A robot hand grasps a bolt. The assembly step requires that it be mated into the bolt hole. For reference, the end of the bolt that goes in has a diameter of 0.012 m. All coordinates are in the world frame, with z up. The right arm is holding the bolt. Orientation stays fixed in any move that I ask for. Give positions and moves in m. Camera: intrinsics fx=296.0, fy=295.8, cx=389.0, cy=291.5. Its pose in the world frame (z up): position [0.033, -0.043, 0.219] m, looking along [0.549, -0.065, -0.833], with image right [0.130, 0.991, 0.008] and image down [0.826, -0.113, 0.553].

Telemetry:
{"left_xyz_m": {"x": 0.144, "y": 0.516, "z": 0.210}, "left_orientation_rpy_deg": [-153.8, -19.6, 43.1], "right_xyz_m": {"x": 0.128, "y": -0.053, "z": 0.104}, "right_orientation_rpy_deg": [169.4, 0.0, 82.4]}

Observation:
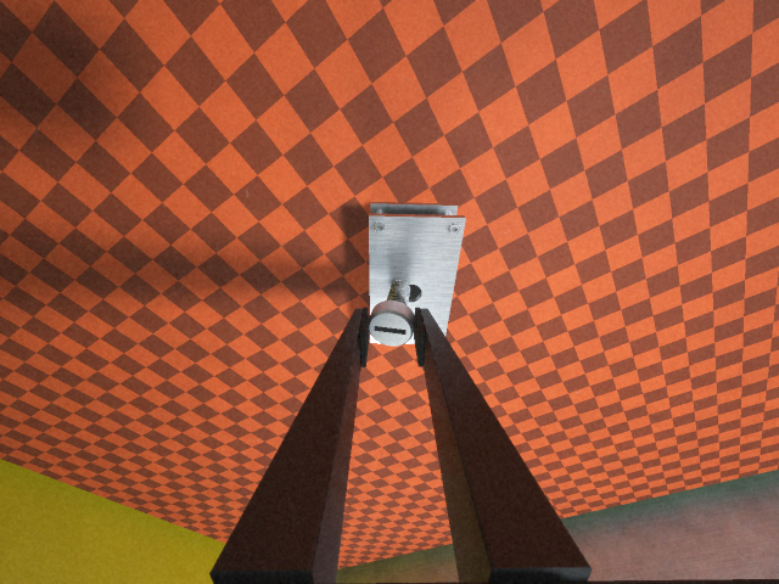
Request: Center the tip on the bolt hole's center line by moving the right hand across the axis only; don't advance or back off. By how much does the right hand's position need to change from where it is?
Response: {"x": 0.005, "y": 0.006, "z": 0.000}
